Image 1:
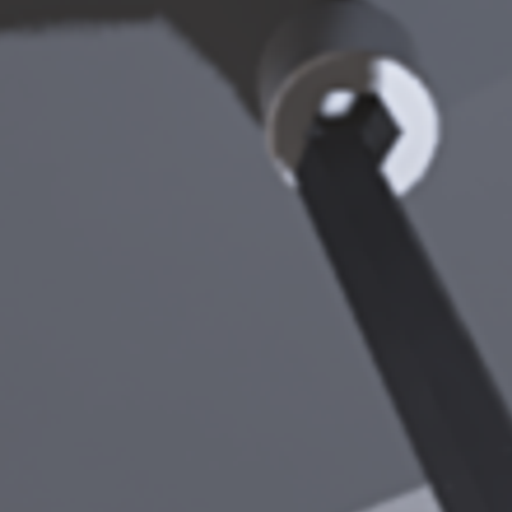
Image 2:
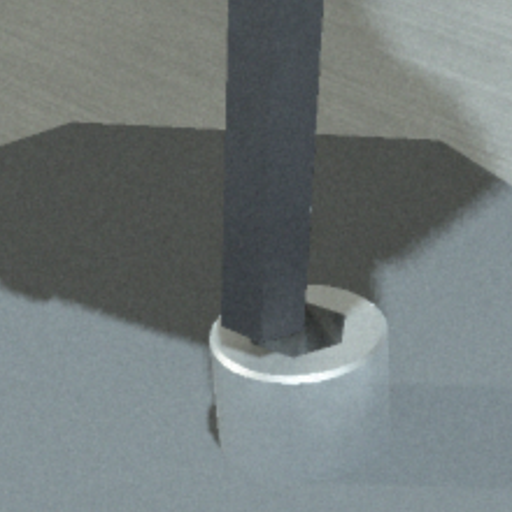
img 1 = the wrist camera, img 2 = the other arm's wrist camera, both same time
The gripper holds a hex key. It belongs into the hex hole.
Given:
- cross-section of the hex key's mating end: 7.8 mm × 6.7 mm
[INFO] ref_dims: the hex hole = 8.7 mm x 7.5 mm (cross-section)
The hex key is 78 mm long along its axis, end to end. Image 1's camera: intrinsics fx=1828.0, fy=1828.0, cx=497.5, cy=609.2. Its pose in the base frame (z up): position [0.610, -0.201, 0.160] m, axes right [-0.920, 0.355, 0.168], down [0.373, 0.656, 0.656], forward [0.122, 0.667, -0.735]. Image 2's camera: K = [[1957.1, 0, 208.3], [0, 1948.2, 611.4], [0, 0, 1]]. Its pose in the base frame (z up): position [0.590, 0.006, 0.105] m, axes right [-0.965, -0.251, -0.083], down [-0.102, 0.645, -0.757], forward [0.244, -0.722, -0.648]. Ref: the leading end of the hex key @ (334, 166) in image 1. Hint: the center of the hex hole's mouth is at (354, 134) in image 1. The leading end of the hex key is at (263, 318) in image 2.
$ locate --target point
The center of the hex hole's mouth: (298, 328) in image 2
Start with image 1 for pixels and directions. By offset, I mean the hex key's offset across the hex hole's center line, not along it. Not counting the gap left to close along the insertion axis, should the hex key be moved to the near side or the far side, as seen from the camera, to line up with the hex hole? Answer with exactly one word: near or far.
near

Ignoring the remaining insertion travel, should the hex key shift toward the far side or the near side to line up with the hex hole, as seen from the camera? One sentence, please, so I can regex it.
It should shift toward the near side.

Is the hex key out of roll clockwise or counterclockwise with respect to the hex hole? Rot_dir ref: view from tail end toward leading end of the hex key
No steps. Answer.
counterclockwise

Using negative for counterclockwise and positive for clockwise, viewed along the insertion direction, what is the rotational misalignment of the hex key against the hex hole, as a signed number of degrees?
-3.3°

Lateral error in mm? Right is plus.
-2.2 mm

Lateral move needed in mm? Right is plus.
2.2 mm

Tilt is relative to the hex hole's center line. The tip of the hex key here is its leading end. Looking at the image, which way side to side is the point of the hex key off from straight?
Left

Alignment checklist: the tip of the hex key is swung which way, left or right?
left

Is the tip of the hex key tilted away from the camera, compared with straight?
No

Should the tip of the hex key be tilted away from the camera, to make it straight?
Yes

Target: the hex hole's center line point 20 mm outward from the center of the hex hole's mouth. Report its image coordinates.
(382, 255)

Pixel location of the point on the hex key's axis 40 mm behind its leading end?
(468, 442)

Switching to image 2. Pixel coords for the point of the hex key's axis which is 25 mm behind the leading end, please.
(274, 43)

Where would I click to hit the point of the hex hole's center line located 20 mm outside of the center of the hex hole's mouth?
(284, 106)

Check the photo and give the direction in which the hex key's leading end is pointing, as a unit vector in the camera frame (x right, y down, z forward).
[-0.01, 0.70, 0.72]

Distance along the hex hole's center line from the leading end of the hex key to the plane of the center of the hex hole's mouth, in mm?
1.6 mm

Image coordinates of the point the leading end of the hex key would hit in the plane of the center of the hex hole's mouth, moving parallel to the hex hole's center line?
(264, 334)

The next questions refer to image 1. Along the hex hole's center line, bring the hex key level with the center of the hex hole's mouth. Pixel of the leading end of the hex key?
(332, 157)

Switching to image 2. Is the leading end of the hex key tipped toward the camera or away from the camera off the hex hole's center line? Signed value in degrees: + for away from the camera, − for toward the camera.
5.2

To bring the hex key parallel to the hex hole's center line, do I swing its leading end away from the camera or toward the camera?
toward
